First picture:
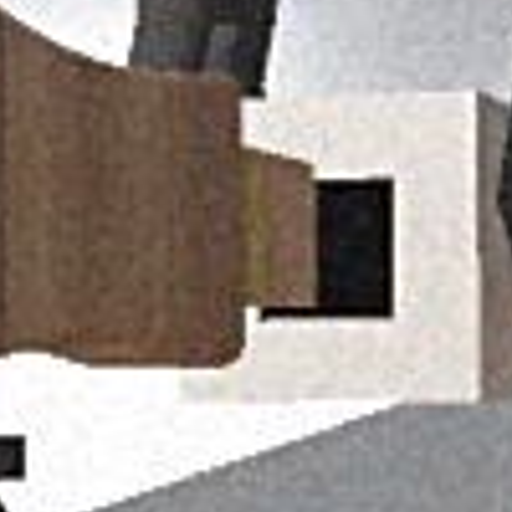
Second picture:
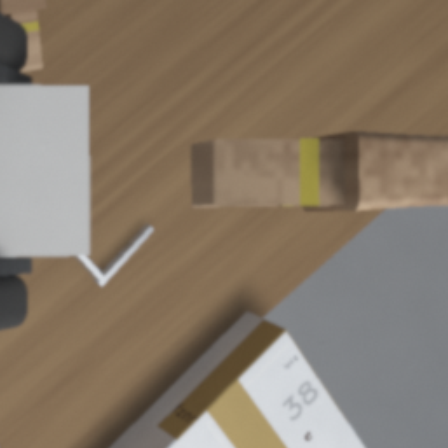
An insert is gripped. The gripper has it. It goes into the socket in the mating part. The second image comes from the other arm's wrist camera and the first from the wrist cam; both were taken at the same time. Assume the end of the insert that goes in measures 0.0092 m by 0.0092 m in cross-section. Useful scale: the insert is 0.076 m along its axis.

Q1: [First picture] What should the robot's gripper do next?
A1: It's lined up and straight, so slide it straight in.

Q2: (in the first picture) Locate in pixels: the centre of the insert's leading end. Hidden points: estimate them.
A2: (247, 236)

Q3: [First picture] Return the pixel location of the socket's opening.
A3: (325, 249)

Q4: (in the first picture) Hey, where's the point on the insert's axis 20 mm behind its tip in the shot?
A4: (151, 222)

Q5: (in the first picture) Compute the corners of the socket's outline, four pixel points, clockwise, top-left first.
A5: (260, 184), (391, 180), (391, 316), (261, 318)

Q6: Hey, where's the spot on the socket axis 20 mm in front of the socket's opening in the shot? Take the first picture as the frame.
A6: (244, 237)

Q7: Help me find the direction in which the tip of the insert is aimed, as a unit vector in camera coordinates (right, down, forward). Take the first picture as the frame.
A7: [0.37, -0.01, 0.93]

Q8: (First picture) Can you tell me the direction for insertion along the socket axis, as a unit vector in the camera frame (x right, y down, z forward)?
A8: [0.37, -0.01, 0.93]

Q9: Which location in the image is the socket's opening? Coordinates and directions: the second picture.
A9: (69, 174)

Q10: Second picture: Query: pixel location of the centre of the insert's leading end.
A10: (202, 174)

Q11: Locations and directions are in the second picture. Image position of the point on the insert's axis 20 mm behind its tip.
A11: (333, 173)

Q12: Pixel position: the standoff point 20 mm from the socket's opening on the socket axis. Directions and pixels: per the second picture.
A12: (206, 174)

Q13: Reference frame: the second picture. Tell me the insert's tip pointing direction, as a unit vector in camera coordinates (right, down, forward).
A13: [-0.99, 0.02, -0.17]

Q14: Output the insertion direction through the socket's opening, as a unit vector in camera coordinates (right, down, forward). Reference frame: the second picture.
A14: [-0.99, 0.01, -0.17]

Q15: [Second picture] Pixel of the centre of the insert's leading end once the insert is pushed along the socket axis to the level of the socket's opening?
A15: (69, 174)

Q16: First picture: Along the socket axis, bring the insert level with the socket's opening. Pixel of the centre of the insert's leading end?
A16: (325, 248)

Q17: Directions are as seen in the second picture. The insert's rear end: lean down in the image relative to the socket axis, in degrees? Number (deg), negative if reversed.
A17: 0
